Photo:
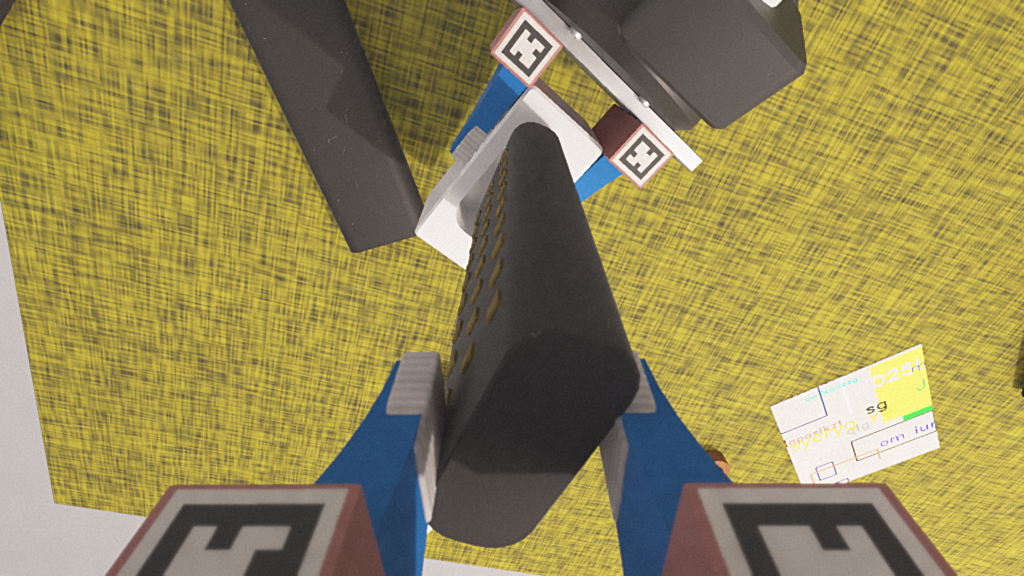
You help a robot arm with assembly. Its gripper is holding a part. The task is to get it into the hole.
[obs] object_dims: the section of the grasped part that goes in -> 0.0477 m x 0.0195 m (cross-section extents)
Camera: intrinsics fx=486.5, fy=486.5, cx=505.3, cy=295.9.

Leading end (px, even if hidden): (517, 184)
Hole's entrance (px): (507, 189)
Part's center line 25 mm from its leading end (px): (517, 207)
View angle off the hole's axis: 20.2°
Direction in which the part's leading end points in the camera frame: [0.02, -0.51, 0.86]
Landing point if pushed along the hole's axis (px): (516, 181)

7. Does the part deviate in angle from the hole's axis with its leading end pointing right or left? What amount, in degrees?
Right, 0.7°

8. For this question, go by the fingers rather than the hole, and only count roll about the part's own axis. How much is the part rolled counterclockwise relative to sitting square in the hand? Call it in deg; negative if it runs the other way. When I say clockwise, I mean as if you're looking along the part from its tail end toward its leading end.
-25.2

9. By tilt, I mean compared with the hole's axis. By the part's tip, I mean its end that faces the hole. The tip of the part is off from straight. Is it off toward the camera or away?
away

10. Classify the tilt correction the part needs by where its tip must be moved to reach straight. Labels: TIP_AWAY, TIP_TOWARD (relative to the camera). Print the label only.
TIP_TOWARD

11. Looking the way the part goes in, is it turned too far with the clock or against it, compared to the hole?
Against it

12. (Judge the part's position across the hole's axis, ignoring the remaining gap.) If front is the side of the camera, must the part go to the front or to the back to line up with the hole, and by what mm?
To the back, 3 mm.
